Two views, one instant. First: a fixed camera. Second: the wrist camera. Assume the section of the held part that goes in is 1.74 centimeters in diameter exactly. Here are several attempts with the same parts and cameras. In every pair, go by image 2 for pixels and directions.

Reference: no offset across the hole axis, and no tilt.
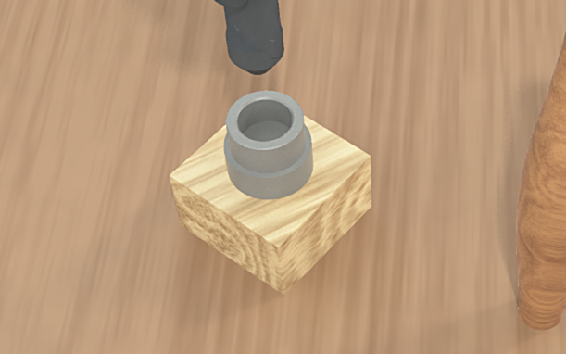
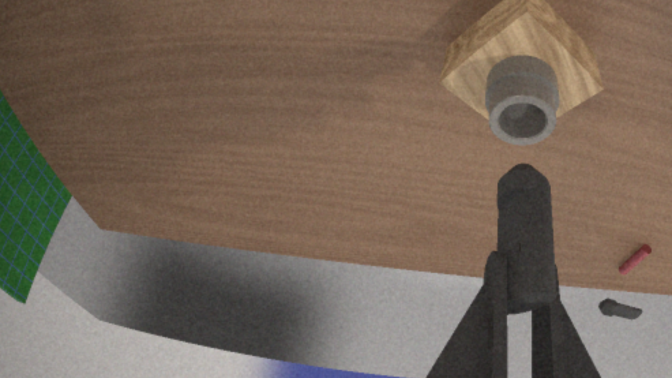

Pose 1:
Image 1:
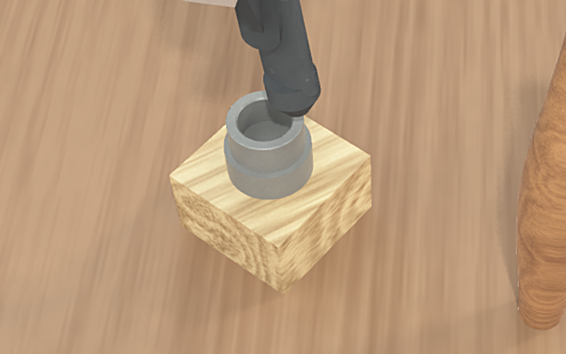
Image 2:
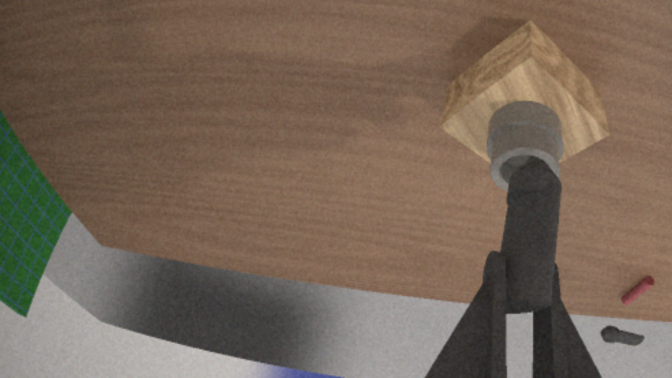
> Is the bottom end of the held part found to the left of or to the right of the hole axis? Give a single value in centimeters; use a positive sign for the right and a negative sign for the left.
0.45
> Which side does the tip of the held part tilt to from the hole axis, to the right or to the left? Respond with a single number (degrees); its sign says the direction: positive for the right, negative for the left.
7
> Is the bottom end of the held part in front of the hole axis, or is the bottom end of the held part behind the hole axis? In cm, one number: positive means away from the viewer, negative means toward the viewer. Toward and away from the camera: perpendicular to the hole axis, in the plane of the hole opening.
-1.08
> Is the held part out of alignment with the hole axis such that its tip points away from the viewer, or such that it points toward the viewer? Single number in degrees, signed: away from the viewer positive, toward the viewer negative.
-6

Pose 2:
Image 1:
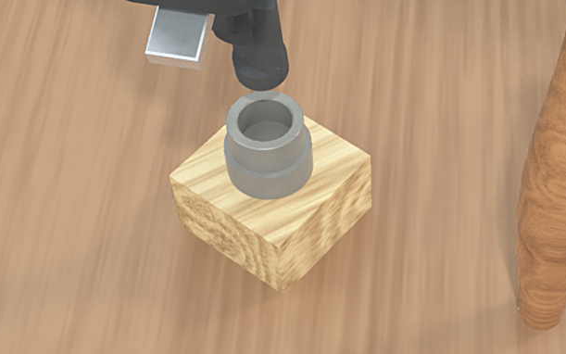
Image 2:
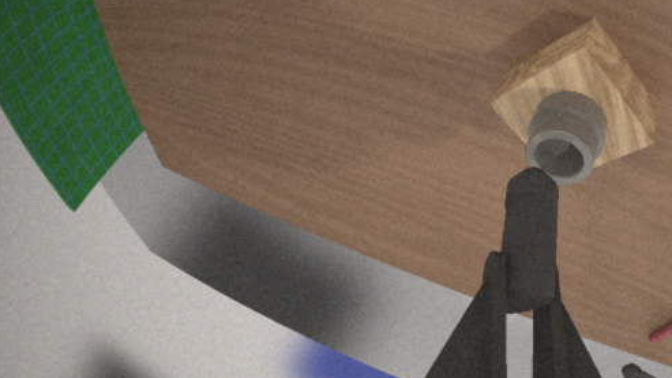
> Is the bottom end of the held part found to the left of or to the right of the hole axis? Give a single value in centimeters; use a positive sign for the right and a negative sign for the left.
-0.64
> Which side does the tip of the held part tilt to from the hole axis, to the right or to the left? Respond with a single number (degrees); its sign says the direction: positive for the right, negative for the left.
-11
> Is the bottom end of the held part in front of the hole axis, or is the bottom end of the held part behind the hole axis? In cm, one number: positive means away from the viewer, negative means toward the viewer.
-0.04
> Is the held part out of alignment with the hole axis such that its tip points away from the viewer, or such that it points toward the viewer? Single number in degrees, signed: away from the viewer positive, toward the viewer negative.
-1
